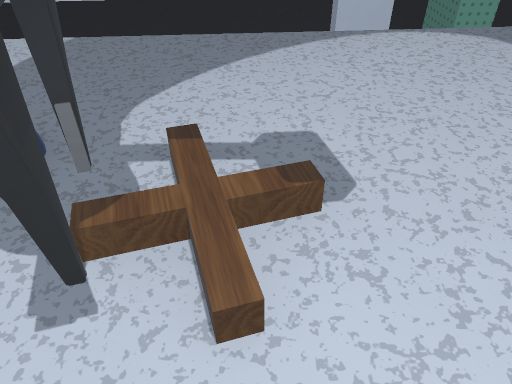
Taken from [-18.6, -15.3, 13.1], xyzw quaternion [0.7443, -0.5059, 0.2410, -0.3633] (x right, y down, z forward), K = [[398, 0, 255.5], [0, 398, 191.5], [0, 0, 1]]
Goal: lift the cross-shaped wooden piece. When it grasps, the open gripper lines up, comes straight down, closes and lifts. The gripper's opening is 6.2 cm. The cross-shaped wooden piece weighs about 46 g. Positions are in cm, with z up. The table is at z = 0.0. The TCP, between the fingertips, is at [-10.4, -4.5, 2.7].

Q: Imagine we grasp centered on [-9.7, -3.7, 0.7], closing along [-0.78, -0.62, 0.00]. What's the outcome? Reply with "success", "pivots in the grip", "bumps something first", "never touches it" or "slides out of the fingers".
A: success
